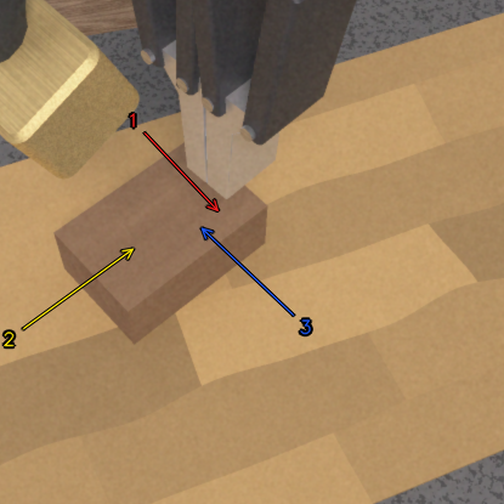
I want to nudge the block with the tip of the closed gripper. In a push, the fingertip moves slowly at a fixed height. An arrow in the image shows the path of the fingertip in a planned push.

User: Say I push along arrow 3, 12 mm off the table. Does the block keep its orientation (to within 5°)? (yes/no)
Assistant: no
